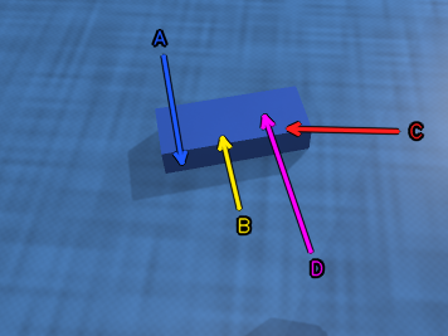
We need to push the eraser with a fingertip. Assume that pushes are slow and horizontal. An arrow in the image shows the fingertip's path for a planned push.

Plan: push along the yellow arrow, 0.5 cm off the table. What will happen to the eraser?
It slides, and turns clockwise by about 20° (seen from above).
